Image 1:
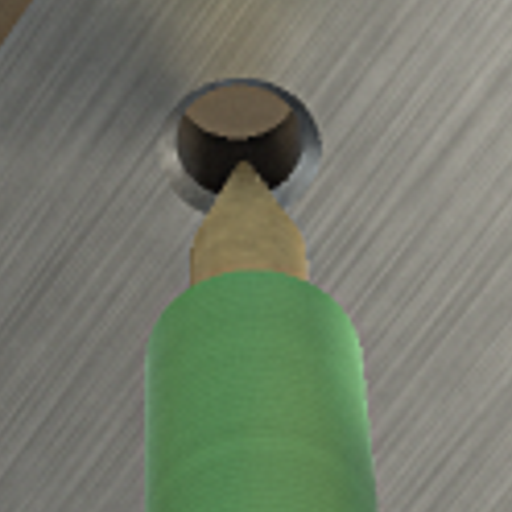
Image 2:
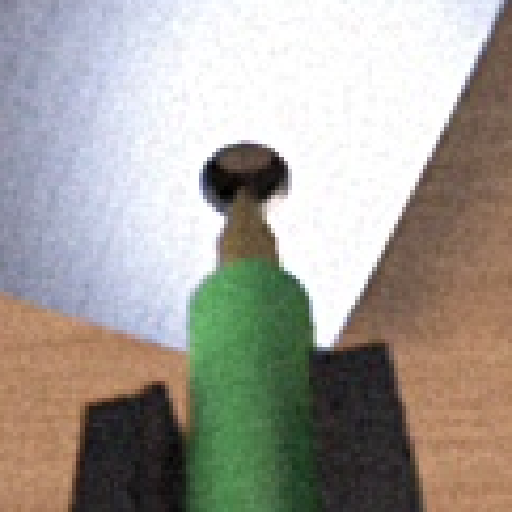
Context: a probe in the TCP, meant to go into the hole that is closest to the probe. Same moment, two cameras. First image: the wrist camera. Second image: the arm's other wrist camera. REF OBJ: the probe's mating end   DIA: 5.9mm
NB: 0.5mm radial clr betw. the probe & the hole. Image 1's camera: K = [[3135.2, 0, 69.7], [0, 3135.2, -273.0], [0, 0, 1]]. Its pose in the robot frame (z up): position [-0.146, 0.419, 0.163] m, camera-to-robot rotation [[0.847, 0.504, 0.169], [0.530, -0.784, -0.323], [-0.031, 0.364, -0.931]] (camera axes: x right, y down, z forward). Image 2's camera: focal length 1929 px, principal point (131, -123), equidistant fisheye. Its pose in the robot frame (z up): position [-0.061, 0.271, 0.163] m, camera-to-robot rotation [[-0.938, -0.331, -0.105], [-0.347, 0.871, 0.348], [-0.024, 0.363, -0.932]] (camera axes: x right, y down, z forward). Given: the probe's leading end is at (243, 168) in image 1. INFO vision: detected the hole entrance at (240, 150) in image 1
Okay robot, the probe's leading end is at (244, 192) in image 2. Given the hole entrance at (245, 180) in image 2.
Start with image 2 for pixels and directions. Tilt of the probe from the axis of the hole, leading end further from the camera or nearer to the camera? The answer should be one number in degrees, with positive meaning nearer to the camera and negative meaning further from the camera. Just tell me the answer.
0
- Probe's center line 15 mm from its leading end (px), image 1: (251, 319)
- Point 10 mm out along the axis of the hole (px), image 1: (243, 245)
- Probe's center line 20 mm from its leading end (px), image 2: (250, 319)
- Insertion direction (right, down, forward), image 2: [0.02, -0.36, 0.93]
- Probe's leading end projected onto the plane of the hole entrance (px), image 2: (244, 181)
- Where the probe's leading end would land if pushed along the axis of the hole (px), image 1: (243, 150)

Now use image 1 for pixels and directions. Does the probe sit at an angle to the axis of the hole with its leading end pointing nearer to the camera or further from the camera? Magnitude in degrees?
0 deg
